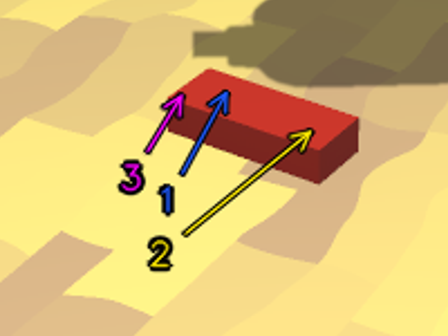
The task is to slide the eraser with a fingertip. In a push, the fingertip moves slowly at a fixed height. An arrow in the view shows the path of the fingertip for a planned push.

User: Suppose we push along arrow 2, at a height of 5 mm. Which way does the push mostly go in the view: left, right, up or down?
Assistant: right

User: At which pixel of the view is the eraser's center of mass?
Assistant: [262, 124]

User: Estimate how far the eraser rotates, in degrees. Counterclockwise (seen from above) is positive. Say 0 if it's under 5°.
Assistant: 48
